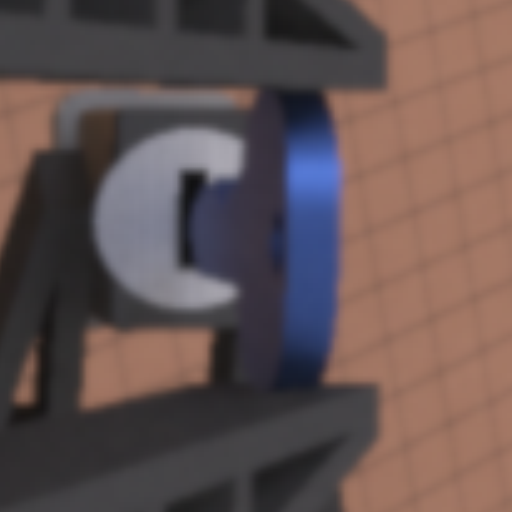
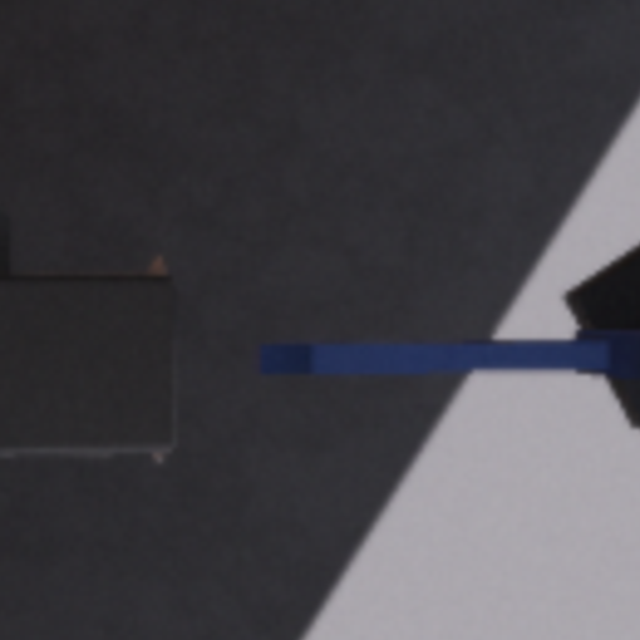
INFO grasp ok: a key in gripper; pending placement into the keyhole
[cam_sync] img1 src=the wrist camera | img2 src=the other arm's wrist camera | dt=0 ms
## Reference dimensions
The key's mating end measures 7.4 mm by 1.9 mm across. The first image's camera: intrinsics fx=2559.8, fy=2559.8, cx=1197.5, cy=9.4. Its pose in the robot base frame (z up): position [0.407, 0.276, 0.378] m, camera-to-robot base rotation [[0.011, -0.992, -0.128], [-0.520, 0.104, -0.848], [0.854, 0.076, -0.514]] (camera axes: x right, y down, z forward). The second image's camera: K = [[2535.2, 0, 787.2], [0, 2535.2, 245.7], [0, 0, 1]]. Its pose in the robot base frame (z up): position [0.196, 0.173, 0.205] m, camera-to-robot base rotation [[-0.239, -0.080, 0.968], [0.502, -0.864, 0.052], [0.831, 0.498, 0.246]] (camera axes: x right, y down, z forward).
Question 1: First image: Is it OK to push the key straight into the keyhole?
Yes. It's lined up and straight, so push it straight in.

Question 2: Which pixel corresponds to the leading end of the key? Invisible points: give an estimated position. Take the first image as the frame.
(206, 221)

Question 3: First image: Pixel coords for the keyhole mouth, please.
(192, 218)

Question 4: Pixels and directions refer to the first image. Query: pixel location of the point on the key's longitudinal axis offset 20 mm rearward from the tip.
(252, 231)

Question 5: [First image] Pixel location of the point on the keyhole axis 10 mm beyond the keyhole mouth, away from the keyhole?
(213, 223)

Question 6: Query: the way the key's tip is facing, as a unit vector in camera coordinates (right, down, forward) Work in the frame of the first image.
[-0.49, 0.04, 0.87]

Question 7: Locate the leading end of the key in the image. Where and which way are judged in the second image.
(256, 358)

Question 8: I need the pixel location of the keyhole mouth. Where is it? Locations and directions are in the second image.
(157, 358)

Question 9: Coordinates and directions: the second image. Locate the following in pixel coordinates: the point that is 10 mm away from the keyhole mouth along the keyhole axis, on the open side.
(308, 357)

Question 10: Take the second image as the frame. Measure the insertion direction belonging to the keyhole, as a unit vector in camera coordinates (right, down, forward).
[-0.92, -0.01, -0.39]

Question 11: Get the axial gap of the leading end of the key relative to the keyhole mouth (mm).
6.5

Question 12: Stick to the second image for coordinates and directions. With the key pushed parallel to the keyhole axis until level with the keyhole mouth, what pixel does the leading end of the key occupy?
(157, 359)

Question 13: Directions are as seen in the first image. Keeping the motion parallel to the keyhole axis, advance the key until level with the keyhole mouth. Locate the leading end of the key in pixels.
(192, 218)

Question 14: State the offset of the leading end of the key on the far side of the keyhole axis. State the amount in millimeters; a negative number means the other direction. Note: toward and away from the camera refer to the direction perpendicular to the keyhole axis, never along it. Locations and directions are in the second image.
0.0
